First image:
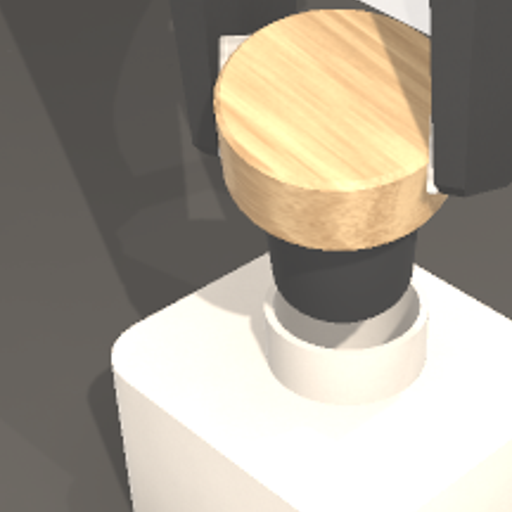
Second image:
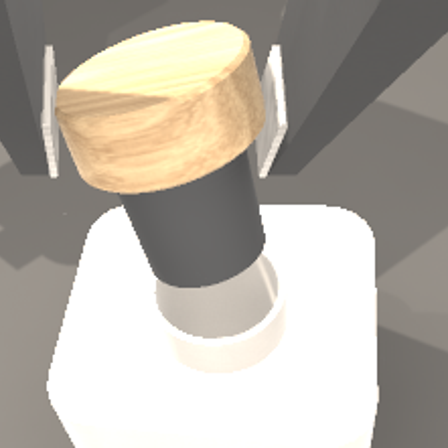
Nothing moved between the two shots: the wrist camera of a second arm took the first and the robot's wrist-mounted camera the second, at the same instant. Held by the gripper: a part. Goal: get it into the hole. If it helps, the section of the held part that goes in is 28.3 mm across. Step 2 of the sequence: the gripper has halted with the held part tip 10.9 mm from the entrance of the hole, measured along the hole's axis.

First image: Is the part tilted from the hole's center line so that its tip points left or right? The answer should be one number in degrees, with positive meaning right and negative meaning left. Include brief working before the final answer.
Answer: Tip at (342, 265)
30 mm back along its center line: (339, 156)
If it were straight, that would be at (343, 123)
The difference has a component of 3.4 px left
At about 5.87 px/mm, that's 3.4 / 5.87 = 0.6 mm
Its tail end leans asin(0.6 / 30) = 1° that way, so its tip points right
Answer: 1
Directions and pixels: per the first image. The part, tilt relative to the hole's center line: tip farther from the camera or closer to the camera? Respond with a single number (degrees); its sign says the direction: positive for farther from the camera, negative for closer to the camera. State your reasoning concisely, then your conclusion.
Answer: If it were straight, the part would be seen about 54° from end-on
It's seen about 38° from end-on
Its tail end leans 54 - 38 = 16° closer to the camera, so its tip points farther from the camera
Answer: 16
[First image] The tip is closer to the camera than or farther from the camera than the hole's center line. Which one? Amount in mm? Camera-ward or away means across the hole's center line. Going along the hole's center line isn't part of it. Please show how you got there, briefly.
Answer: The first image: tip at (342, 265), hole at (346, 303)
The second image: tip at (206, 249), hole at (215, 286)
Let g be the gap along the axis, d the offset away from the first image's camera, and s the offset to the right in the first image
s ≈ -0.8 mm
In the first image it looks 7.1 mm out along the axis: 0.79 g + 0.61 d = 7.1
In the second image it looks 8.6 mm out along the axis: 0.6 g - 0.68 d - 0.42 s = 8.6
Solving: g = 10.9 mm, d = -2.5 mm
Answer: Closer, 2.5 mm
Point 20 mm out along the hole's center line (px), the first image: (347, 217)
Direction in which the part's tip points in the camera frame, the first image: [-0.03, 0.51, 0.86]
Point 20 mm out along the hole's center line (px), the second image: (207, 231)
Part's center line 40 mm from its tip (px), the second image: (154, 89)
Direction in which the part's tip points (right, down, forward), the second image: [0.33, 0.77, 0.55]
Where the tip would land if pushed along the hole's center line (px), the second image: (211, 278)
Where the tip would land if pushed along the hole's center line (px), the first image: (342, 311)
